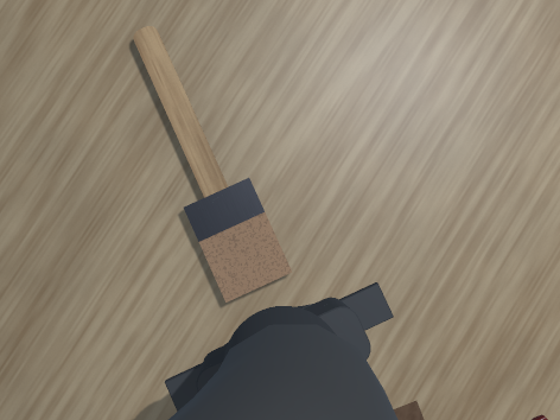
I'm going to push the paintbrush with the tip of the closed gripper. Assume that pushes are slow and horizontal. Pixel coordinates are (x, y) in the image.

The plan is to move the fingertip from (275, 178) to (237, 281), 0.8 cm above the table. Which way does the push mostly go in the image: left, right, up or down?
down

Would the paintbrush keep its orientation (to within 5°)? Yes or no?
No
